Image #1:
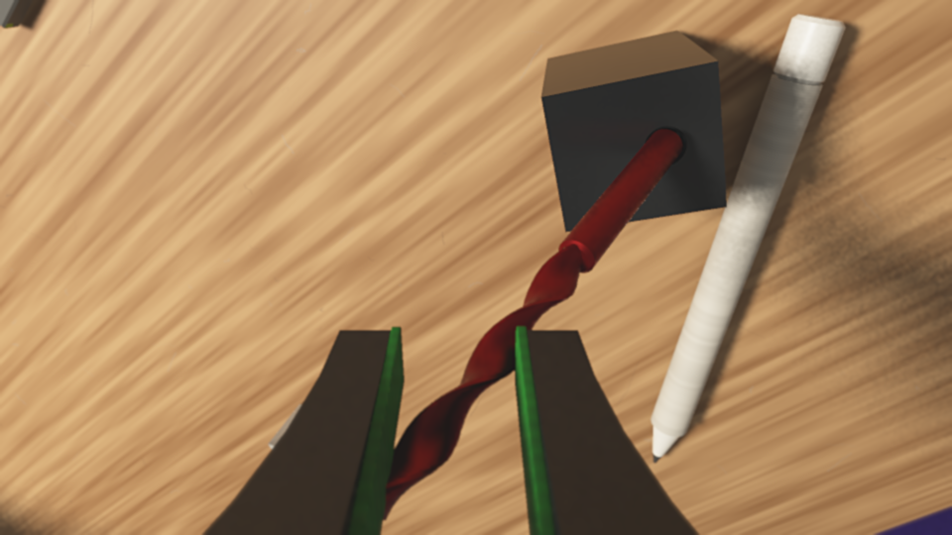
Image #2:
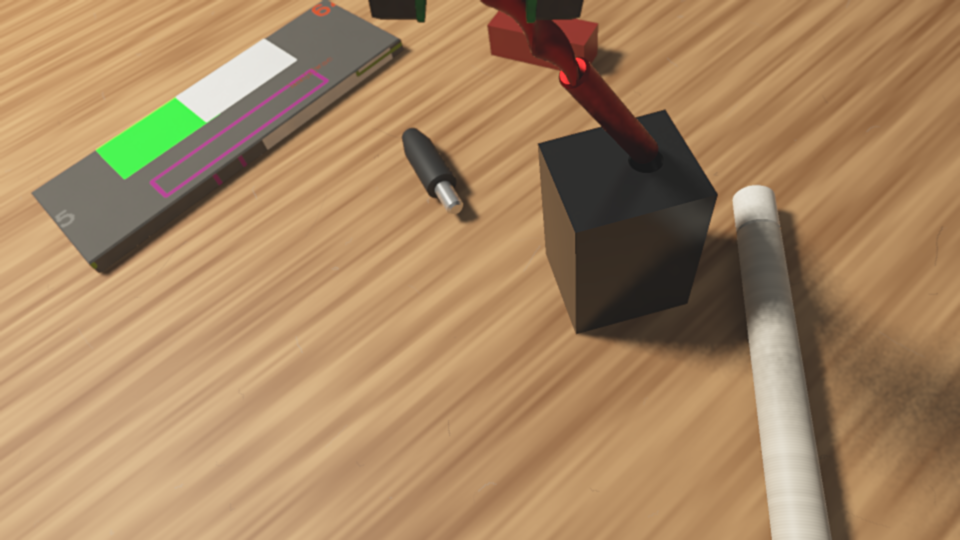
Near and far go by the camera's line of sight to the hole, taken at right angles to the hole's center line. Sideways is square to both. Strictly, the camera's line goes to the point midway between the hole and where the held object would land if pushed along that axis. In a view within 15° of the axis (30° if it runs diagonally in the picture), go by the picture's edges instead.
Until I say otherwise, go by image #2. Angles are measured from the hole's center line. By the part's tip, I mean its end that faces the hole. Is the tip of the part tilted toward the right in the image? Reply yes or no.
yes

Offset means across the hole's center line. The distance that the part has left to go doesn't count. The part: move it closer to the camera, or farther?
Closer

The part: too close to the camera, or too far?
Too far

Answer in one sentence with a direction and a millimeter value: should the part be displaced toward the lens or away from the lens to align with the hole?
It should be displaced 1.1 mm toward the lens.

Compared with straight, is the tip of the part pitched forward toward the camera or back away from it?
The tip is pitched back away from the camera.

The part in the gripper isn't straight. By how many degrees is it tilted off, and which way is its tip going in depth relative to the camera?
22°, tip away from the camera

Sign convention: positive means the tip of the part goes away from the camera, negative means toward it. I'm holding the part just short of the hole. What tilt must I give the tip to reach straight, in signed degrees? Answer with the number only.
-22
